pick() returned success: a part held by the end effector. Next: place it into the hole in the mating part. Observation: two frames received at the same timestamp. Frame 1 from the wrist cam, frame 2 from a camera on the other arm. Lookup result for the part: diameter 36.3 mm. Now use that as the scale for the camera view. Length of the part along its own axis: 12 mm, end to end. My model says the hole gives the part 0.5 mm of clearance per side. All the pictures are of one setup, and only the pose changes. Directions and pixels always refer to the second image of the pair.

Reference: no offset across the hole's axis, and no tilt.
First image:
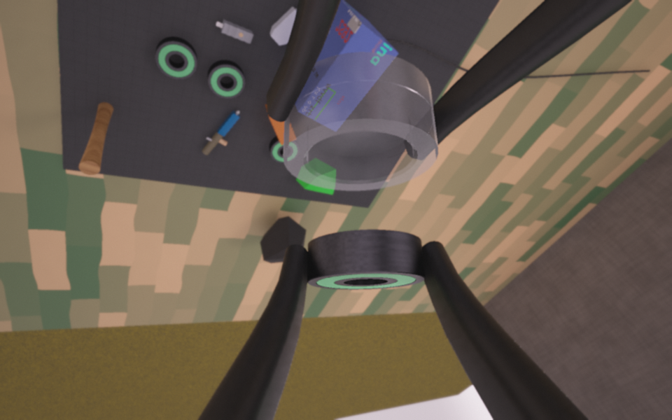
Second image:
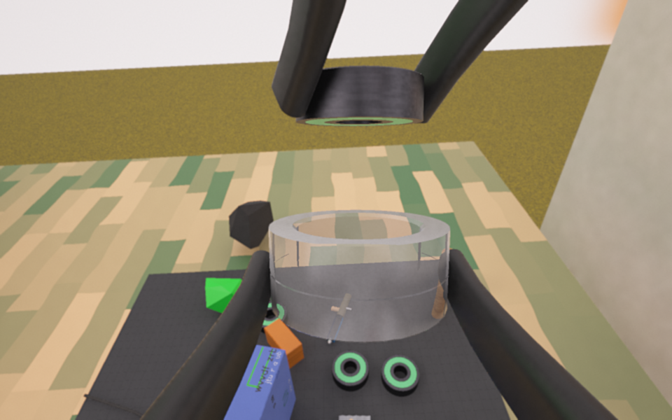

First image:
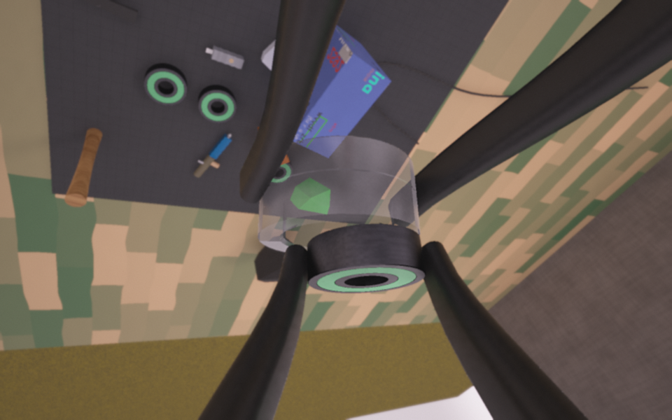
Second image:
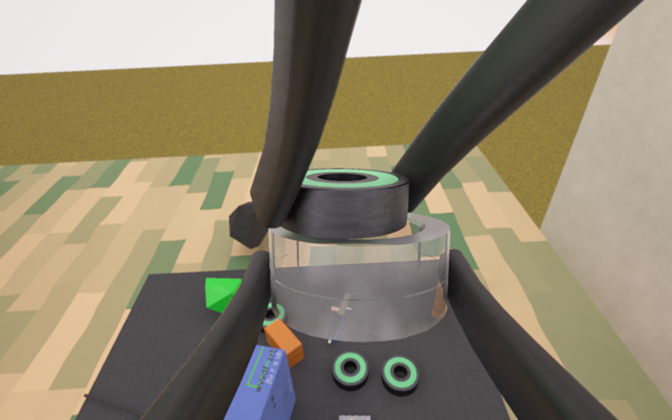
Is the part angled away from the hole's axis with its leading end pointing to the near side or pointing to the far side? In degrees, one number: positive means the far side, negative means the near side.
+5
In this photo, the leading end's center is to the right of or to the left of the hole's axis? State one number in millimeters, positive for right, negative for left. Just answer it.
-5

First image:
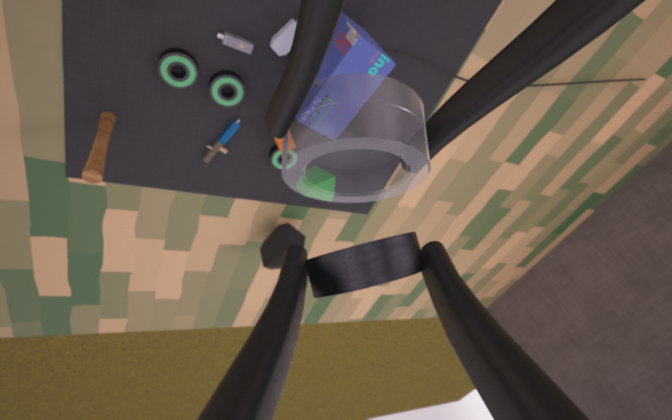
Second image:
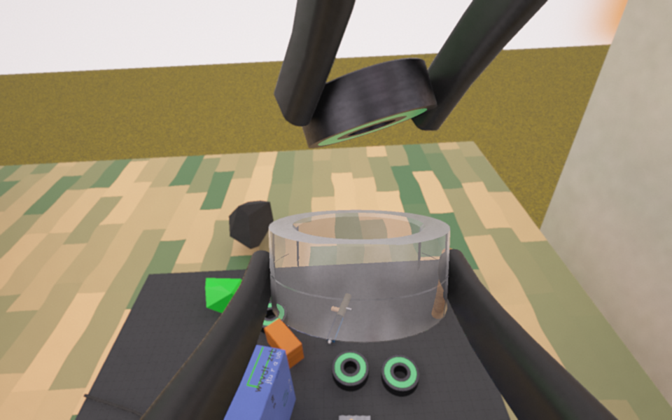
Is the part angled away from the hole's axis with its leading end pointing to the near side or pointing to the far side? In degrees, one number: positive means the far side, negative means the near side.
-2
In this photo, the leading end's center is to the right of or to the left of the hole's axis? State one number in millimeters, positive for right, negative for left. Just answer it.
+4

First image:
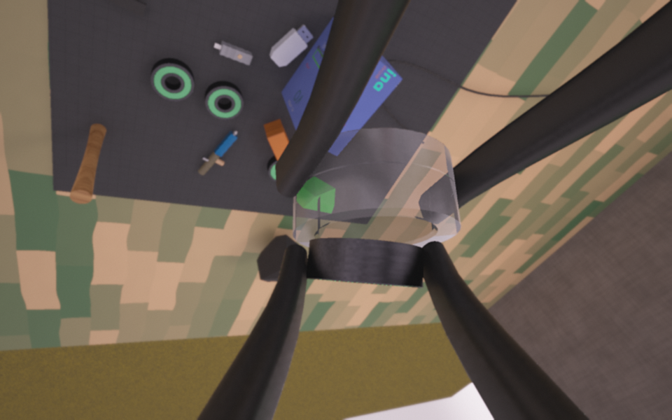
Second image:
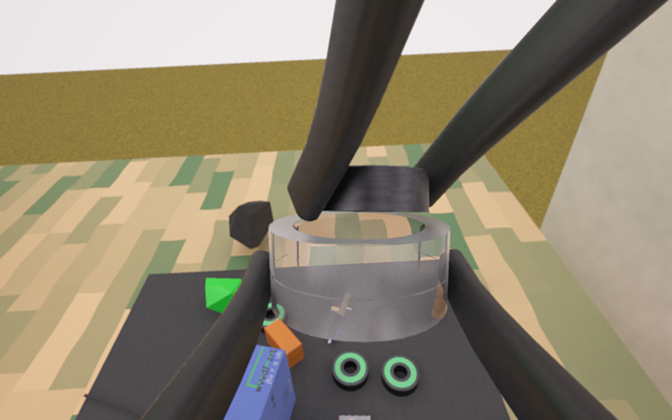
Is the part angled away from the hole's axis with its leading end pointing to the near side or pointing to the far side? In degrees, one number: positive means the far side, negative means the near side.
-10
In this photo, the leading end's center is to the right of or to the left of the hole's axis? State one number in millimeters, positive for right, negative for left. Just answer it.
+3

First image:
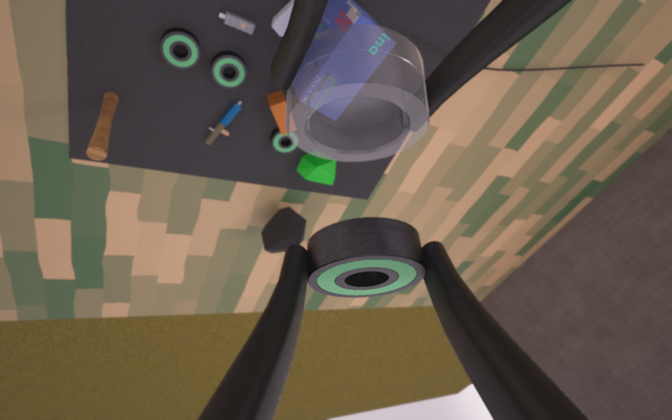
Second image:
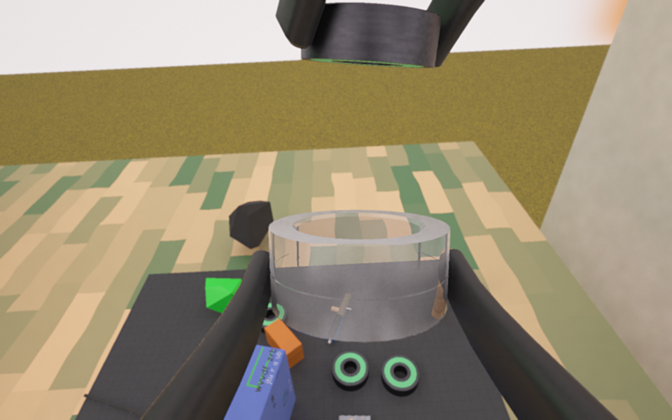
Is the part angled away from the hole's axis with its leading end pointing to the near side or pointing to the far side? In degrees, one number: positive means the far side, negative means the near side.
+11
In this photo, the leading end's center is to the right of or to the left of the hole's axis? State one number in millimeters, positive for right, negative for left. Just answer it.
+2
